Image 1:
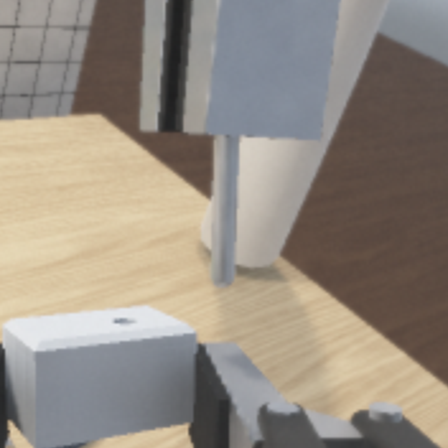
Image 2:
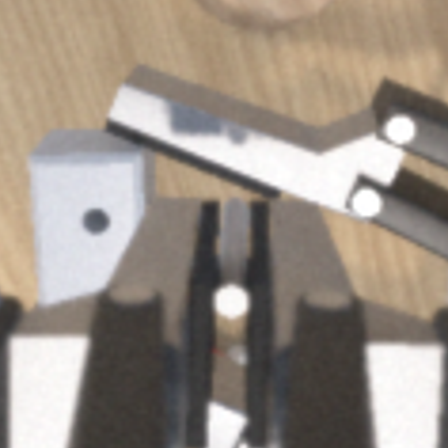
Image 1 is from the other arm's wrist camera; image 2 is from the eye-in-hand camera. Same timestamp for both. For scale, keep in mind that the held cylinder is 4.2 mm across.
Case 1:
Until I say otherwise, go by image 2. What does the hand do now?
Move the held cylinder 22.2 mm to the left and 14.6 mm further from the camera. Then push it straight in.
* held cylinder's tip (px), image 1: [222, 287]
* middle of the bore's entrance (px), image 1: [124, 320]
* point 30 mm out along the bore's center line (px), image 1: [126, 174]
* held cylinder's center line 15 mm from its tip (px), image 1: [225, 201]
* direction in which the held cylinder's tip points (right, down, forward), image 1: [0.00, 0.98, 0.21]
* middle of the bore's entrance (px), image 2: [95, 221]
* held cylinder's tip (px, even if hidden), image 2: [235, 206]
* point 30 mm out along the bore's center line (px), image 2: [62, 284]
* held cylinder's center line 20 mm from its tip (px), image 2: [233, 249]
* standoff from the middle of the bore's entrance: 11.6 mm
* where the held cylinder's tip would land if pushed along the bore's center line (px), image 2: [238, 186]
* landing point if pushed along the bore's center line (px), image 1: [219, 351]

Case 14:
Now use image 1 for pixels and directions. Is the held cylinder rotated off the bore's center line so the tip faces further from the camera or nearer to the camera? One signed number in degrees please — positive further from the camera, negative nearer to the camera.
2

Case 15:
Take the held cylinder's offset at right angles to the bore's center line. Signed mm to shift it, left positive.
18.1 mm

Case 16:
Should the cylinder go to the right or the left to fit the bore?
It should go to the left.
